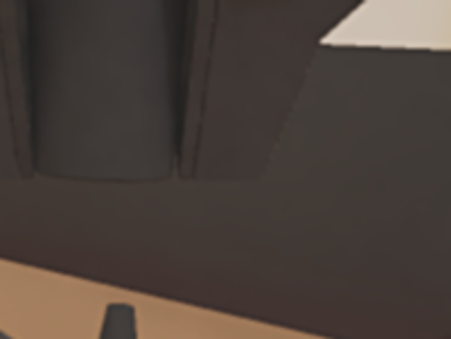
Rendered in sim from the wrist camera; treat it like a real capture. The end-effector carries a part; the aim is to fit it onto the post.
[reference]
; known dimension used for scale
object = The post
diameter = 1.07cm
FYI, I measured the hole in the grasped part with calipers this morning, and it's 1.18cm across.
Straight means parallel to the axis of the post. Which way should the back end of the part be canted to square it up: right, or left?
It should be canted right.
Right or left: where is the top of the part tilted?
left
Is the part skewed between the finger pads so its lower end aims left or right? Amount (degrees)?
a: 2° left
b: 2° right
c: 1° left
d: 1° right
a
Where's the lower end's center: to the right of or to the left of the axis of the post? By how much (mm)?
left, 3 mm
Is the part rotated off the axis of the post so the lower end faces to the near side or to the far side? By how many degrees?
near side, 1°
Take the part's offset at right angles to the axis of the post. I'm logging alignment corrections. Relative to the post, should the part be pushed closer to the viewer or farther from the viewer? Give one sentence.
It should be pushed closer to the viewer.
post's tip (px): (120,306)
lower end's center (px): (103,175)
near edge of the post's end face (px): (120,311)
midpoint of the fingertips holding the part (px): (106,150)
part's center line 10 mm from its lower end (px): (106,41)
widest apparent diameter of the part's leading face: 138 px
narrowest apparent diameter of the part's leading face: 14 px
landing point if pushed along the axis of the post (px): (96,297)
